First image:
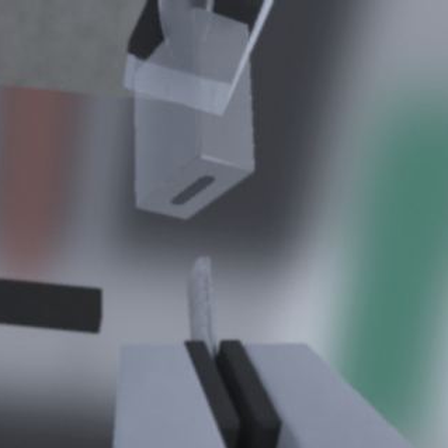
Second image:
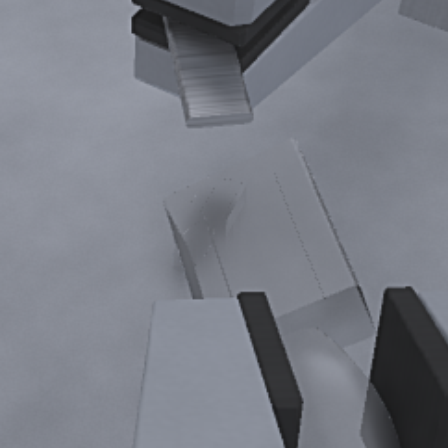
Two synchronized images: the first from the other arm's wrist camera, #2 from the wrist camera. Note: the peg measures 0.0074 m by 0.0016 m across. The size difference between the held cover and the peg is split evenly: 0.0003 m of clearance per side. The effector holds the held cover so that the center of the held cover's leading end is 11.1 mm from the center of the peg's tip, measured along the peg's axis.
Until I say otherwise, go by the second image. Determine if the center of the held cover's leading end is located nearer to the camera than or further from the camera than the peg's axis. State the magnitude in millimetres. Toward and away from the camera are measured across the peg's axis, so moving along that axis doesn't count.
0 mm
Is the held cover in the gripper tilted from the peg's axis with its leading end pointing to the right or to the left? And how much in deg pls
Left, 4°
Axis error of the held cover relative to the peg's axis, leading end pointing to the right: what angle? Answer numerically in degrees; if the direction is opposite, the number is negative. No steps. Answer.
-4
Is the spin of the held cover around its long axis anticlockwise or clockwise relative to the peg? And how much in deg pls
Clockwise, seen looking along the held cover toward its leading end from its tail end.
Anticlockwise, 24°
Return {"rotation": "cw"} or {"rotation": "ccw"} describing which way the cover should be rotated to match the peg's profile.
{"rotation": "cw"}
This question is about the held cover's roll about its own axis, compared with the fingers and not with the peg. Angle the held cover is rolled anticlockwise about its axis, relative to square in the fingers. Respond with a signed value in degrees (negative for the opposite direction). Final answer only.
24
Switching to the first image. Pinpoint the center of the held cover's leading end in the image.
[192, 190]
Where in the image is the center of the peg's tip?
[198, 271]
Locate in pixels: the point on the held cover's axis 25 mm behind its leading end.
[187, 17]
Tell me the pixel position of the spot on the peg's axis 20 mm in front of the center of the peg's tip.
[188, 130]
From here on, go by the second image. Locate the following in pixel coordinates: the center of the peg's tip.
[219, 120]
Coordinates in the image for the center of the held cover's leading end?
[238, 193]
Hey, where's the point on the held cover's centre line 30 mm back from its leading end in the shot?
[325, 432]
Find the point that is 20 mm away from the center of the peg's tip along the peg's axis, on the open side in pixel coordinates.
[254, 257]
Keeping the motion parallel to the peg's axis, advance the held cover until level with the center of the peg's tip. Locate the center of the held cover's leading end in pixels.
[220, 120]
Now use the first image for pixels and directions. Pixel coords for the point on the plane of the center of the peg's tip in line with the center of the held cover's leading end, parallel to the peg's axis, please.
[197, 271]
